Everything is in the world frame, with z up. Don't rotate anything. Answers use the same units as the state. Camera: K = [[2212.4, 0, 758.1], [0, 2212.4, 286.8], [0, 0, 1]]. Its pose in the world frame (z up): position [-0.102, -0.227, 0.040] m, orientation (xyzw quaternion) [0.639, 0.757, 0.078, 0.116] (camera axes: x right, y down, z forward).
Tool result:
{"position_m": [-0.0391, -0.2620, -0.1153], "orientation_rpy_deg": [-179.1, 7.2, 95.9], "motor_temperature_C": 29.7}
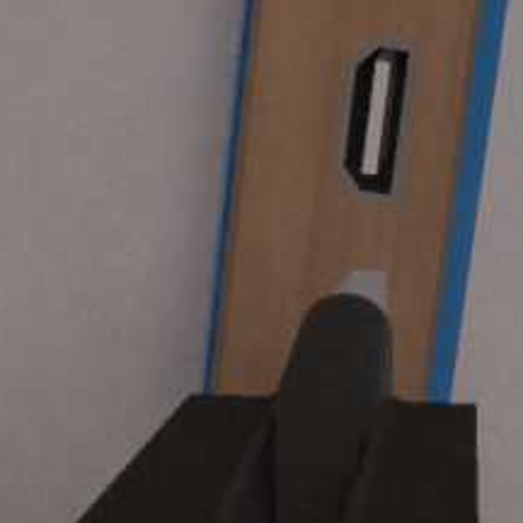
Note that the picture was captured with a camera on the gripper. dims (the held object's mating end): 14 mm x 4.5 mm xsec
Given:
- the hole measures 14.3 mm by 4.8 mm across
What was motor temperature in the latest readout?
29.7 C

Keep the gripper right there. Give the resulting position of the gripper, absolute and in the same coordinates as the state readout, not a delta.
[-0.0391, -0.2620, -0.1153]
